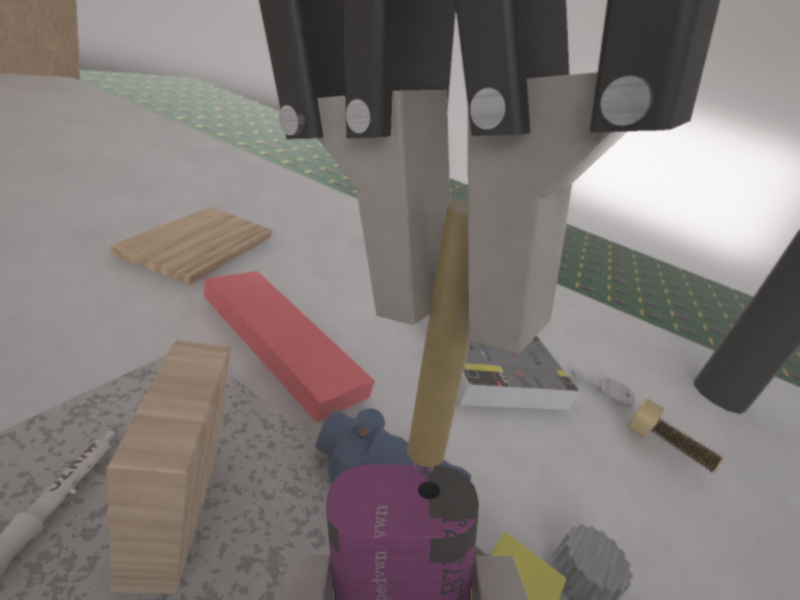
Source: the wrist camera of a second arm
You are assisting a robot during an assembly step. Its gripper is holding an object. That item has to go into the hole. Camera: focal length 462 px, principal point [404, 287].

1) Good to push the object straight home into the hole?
No. Tilt the object's tail end 7° left and 4° away from the camera, pivoting on its tip. Shift the object 1.3 mm right and 3.4 mm towards the camera. Then push it straight in.

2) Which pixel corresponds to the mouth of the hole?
[429, 490]

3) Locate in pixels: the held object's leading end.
[423, 466]

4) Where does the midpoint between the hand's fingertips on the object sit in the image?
[460, 317]

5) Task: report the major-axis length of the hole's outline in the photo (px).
23

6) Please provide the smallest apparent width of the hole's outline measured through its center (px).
18

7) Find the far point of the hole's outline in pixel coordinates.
[429, 481]

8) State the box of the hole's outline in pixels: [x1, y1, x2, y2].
[417, 481, 440, 499]

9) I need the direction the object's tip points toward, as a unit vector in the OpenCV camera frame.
[-0.11, 0.88, 0.46]

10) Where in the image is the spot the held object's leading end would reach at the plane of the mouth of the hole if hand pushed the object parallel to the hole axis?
[423, 477]

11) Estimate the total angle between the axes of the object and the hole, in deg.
8
